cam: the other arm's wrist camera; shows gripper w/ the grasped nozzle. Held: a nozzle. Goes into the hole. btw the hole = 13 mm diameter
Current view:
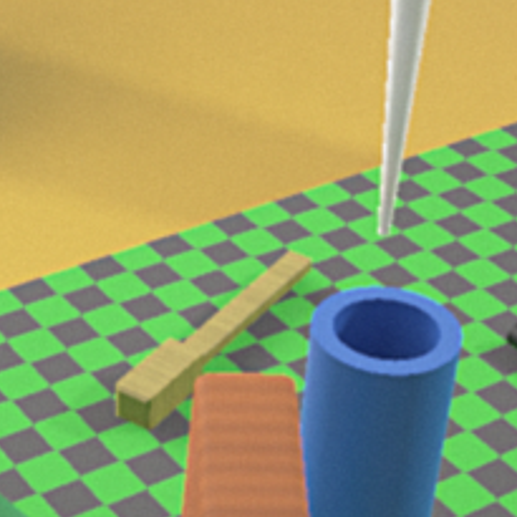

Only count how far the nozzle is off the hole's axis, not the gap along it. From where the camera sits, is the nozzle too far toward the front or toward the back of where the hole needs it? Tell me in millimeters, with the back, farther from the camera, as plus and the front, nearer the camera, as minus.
-11.1 mm
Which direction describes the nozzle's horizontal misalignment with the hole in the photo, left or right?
Left
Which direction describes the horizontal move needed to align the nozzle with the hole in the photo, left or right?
Right
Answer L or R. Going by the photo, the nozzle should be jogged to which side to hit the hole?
R
